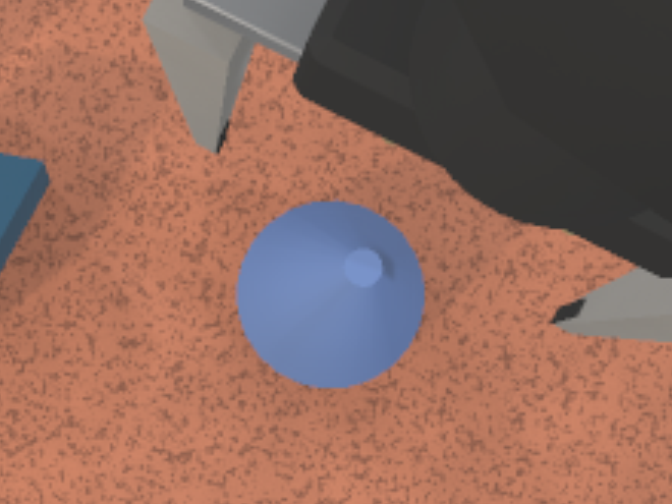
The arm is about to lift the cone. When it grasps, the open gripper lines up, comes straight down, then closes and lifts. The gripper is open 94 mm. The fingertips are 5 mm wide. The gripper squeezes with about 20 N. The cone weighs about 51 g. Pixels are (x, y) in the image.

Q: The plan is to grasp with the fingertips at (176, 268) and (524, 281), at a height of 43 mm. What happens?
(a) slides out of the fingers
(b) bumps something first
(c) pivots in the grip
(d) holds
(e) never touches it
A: d
